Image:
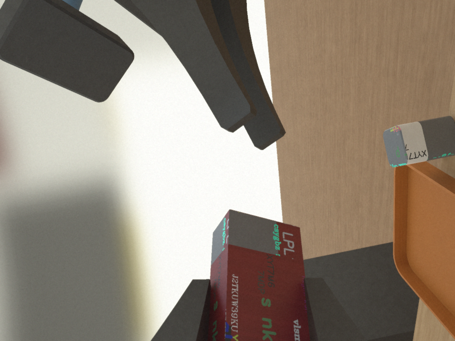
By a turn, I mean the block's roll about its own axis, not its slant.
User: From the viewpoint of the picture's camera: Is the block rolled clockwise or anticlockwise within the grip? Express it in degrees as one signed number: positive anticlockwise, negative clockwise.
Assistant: -27
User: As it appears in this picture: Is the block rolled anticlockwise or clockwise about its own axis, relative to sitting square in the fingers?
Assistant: Clockwise
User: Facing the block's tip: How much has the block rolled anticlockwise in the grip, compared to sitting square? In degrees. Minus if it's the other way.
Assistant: 27
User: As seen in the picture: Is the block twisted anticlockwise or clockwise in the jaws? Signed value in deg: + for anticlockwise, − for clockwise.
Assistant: -27
